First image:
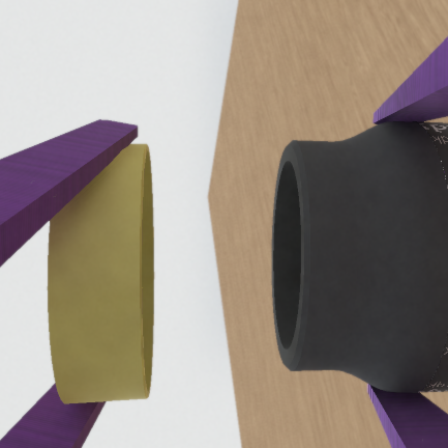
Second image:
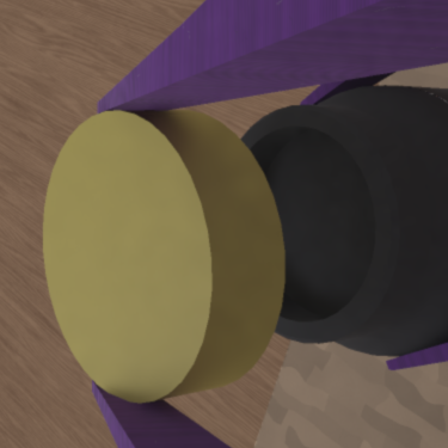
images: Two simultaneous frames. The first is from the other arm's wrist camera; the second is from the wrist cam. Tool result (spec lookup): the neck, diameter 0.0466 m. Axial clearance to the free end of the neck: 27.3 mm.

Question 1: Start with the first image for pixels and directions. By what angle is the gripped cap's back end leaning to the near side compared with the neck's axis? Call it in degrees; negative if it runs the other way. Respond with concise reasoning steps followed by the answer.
Leading end at (149, 268)
10 mm back along its center line: (97, 270)
If it were straight, that would be at (97, 268)
The difference has a component of 0.1 px to the far side
At about 0.51 px/mm, that's 0.1 / 0.51 = 0.2 mm
Its back end leans asin(0.2 / 10) = 1° that way, so its leading end points to the near side
Answer: -1

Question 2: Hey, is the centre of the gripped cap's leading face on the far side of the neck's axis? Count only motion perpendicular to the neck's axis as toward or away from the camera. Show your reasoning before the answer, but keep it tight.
The first image: leading end at (149, 268), neck at (285, 253)
The second image: leading end at (183, 248), neck at (293, 223)
Let g be the gap along the axis, d the offset away from the first image's camera, and s the offset downward in the first image
s ≈ 3.0 mm
In the first image it looks 27.2 mm out along the axis: 0.99 g + 0.15 d = 27.2
In the second image it looks 19.2 mm out along the axis: 0.7 g + 0.66 d - 0.3 s = 19.2
Solving: g = 27.2 mm, d = 1.6 mm
Answer: Yes
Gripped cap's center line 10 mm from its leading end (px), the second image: (138, 252)
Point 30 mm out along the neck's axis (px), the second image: (171, 229)
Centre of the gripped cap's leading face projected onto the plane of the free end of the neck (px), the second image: (293, 241)
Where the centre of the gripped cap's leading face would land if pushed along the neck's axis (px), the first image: (284, 268)

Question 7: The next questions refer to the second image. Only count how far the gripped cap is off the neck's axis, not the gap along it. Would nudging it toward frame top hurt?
No

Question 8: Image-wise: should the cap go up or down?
Up
